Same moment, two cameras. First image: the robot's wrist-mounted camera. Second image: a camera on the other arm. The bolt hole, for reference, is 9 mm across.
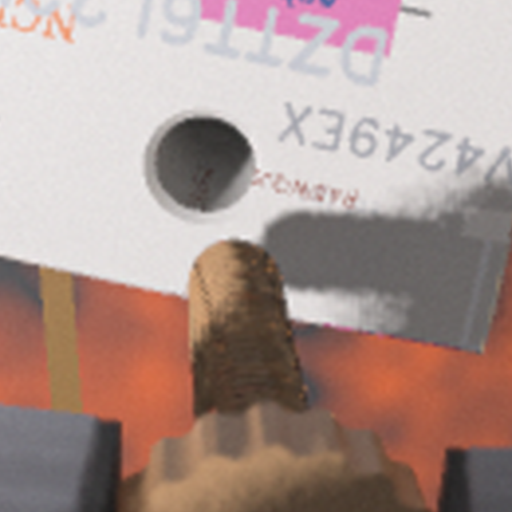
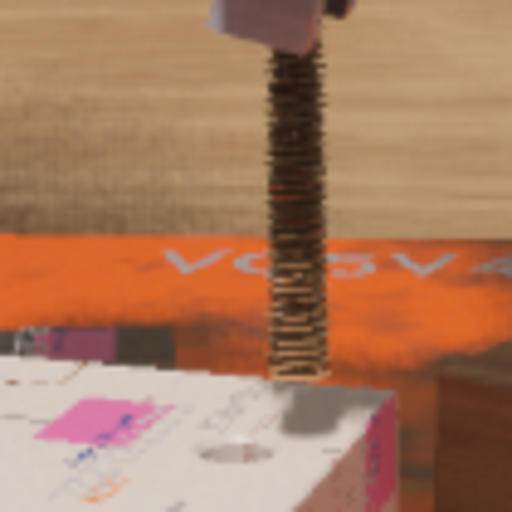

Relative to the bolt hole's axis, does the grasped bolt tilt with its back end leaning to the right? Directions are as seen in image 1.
Yes

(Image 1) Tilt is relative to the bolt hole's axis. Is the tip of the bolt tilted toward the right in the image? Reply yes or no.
no

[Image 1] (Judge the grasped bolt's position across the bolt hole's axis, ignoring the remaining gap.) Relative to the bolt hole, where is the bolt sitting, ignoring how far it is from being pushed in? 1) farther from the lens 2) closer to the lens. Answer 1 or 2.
1

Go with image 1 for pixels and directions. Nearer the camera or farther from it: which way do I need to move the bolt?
Nearer the camera.

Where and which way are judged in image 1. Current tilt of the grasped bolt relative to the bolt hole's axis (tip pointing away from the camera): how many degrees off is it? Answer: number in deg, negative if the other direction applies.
2

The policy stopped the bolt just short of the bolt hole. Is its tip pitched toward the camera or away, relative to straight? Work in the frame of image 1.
Its tip is pitched away from the camera.

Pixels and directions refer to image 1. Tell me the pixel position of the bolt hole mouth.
[204, 167]

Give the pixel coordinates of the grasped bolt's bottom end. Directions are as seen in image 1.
[234, 280]

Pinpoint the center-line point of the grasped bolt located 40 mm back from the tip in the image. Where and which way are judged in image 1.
[262, 497]

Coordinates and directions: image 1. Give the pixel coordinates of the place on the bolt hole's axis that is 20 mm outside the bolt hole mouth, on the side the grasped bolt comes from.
[182, 243]

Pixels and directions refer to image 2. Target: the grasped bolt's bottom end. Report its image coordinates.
[299, 376]

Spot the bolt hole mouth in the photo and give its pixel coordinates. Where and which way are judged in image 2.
[237, 448]

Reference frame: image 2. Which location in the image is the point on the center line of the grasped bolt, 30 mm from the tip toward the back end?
[296, 131]

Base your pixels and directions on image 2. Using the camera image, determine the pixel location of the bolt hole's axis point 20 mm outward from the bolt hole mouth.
[234, 291]

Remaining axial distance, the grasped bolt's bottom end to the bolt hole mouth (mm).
8.6 mm

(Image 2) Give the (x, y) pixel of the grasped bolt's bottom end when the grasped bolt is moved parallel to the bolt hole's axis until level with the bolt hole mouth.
[299, 442]

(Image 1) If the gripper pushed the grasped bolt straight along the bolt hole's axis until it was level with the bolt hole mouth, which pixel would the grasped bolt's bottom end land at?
[240, 246]

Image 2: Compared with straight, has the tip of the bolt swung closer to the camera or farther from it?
closer
